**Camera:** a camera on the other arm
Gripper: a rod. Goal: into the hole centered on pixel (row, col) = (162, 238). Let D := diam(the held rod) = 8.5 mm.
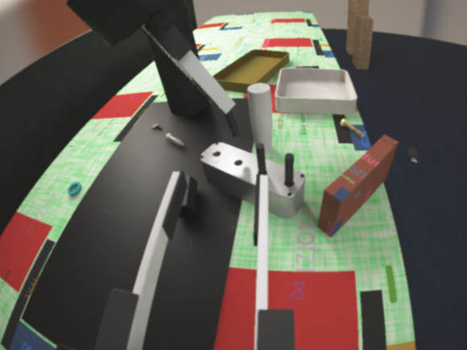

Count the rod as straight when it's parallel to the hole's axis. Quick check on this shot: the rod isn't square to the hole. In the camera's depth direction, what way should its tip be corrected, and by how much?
Away from the camera, 19°
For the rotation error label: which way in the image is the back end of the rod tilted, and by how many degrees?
Left, 10°
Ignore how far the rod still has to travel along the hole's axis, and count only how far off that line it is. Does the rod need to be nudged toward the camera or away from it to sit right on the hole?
Toward it
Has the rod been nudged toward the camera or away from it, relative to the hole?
Away from it
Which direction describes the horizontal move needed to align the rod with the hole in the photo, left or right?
Left
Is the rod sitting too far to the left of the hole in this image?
No
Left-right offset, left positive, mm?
-3 mm
